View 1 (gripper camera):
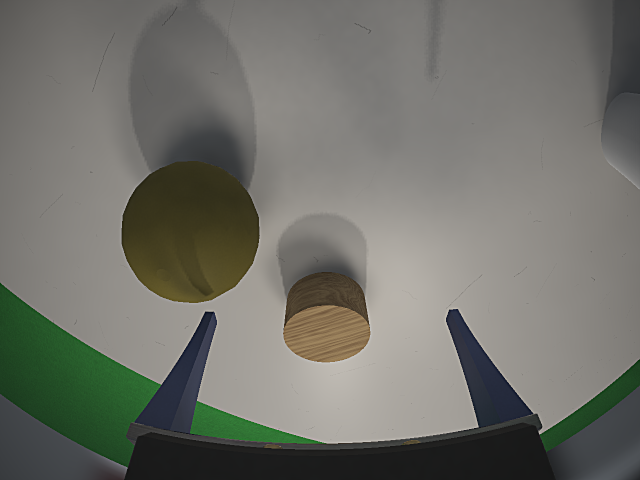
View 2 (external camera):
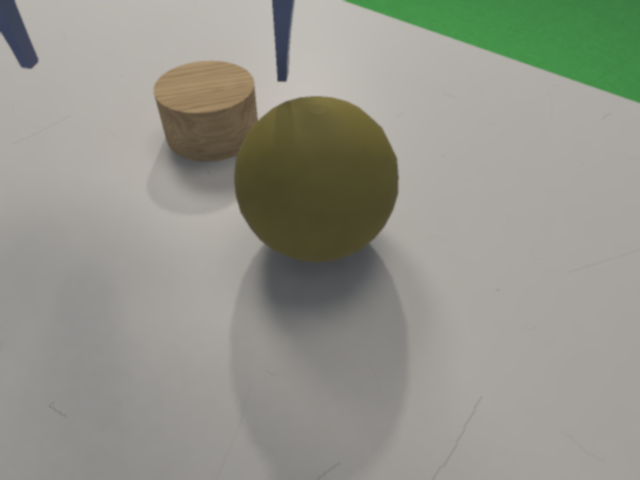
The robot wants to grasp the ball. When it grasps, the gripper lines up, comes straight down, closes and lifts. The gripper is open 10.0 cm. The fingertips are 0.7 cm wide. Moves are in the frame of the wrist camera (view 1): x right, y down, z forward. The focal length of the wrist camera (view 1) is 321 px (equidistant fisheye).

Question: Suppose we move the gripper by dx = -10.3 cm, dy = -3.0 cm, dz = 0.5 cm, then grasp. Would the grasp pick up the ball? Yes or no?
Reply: No

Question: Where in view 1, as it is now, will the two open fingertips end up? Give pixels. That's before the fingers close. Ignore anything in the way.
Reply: (53, 245) and (210, 246)
